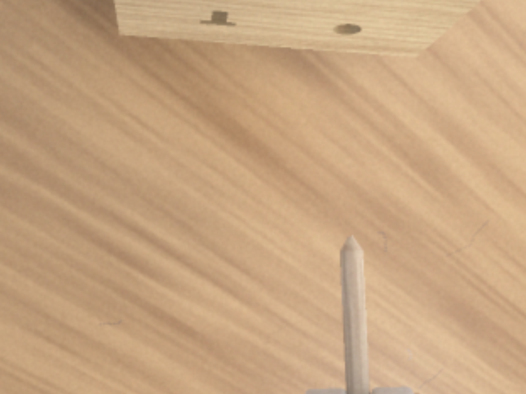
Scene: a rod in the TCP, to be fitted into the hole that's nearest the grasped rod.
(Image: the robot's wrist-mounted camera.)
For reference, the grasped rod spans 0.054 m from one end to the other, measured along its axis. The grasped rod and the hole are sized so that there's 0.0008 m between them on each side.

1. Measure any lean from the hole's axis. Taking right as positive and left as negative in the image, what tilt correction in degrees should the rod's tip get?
2°
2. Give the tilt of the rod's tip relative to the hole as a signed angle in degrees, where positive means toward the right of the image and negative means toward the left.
-2°
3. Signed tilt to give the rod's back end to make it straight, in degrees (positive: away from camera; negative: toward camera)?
-4°
